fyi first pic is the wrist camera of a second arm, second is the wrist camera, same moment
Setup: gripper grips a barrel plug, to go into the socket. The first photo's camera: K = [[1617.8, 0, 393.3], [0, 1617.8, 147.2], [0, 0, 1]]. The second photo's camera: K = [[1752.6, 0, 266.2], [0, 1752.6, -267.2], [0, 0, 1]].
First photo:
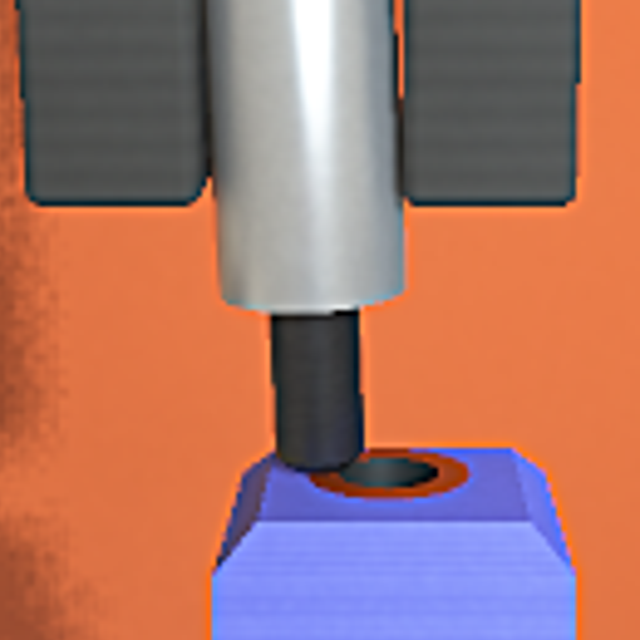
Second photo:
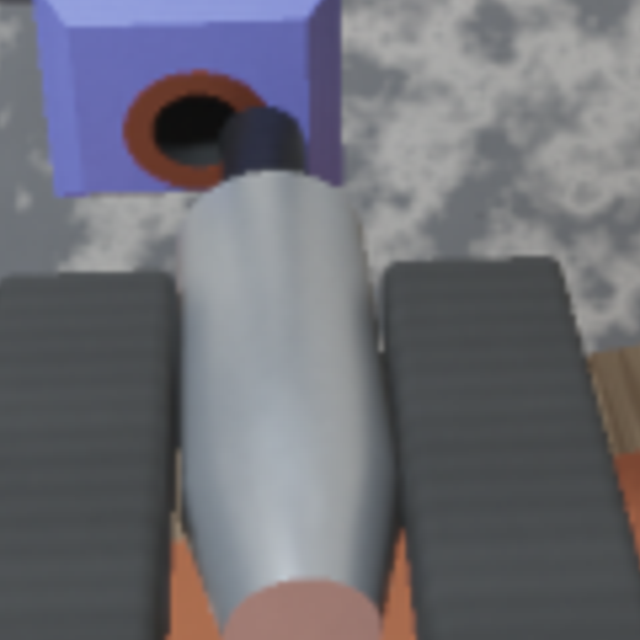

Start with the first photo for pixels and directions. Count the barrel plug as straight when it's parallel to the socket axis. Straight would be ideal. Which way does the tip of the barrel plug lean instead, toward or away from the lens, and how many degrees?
Away from the lens, 3°
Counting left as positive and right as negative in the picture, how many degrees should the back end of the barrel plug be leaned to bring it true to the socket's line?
-2°
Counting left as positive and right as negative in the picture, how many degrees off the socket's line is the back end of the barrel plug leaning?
2°
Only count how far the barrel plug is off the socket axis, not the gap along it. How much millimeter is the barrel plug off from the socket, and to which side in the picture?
4 mm to the left
